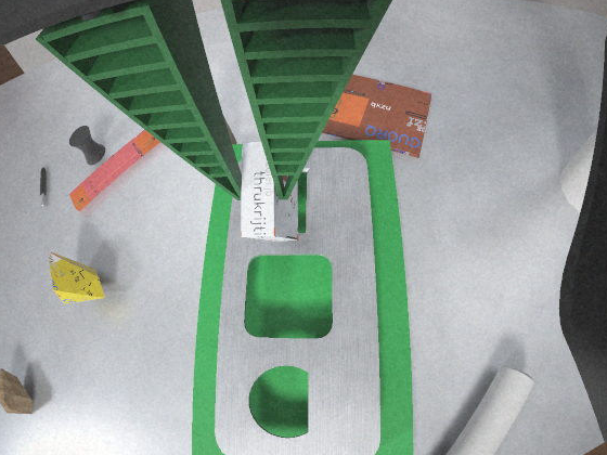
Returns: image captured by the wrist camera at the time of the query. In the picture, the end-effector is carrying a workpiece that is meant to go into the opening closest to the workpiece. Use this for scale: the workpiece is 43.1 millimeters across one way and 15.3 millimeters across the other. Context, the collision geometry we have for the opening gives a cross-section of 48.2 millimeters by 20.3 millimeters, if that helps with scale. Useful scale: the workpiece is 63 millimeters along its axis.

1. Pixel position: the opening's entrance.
(291, 200)

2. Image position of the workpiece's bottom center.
(285, 205)

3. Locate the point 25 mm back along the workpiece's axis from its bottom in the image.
(276, 200)

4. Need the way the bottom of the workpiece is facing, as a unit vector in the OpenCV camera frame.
[0.11, 0.14, 0.99]

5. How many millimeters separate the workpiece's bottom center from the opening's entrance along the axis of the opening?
21 mm

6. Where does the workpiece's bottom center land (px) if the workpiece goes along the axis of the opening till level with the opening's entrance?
(289, 220)

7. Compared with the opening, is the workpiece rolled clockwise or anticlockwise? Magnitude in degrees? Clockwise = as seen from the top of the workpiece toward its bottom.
0°

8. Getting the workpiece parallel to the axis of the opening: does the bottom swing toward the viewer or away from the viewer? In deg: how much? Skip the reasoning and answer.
18° toward

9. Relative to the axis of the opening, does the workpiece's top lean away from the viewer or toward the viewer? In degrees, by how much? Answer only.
18° toward

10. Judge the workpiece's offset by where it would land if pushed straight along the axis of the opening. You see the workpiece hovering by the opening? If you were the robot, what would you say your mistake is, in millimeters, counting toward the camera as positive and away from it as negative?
+14 mm

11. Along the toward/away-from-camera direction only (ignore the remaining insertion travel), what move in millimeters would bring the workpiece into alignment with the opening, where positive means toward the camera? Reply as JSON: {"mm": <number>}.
{"mm": -14}

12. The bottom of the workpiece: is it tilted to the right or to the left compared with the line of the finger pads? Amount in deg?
5° right

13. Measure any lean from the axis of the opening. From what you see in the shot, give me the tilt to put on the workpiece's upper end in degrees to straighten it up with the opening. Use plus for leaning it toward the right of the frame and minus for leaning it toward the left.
9°

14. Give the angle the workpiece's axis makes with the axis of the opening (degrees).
20

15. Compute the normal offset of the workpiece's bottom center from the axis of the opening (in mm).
15
